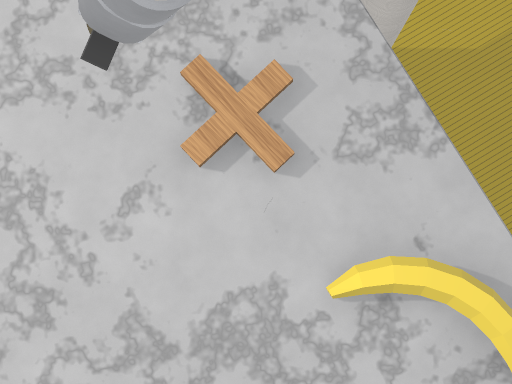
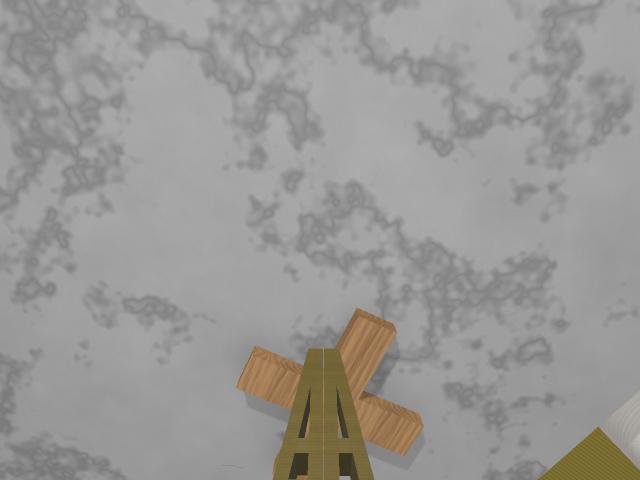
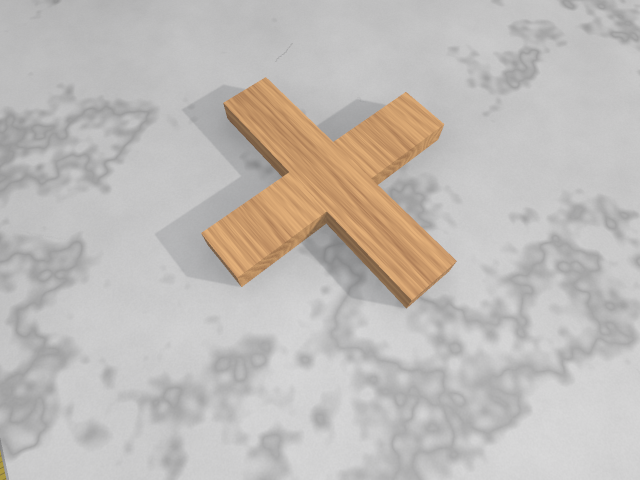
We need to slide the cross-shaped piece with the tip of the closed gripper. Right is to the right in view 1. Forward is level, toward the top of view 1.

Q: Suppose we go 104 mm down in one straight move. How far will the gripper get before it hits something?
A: All the way
